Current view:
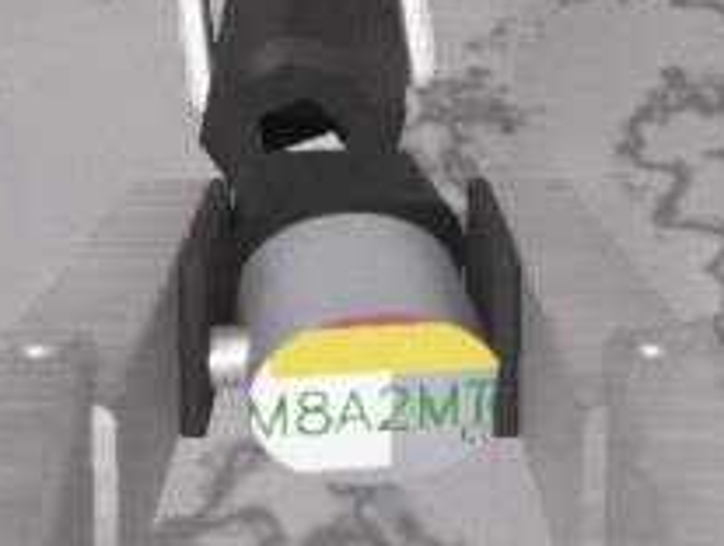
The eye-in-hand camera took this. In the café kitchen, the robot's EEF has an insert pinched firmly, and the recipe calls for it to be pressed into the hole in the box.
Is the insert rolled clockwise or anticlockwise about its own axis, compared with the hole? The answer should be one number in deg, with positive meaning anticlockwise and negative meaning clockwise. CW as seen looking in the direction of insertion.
-8
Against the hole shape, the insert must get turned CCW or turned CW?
CCW
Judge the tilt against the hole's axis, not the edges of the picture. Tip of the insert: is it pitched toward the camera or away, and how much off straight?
Away, 12°
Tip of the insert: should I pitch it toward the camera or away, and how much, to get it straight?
Toward, 12°
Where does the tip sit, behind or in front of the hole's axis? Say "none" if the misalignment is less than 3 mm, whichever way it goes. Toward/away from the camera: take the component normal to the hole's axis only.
none
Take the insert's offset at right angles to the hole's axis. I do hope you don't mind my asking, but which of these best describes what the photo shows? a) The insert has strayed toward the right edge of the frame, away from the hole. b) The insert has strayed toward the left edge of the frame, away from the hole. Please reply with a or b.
a
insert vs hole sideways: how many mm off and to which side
2.1 mm, right
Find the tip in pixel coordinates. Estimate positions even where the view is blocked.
[316, 171]
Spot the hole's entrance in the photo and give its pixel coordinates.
[301, 138]
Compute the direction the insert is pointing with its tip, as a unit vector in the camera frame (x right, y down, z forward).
[-0.11, -0.25, 0.96]
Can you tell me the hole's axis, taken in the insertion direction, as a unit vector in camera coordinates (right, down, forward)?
[0.00, -0.45, 0.89]
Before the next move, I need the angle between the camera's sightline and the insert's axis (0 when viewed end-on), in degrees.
20°
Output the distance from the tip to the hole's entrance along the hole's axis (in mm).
8.8 mm
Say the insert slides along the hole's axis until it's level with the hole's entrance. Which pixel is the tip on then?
[318, 135]
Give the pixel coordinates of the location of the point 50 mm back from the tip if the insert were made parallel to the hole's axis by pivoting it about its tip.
[306, 453]
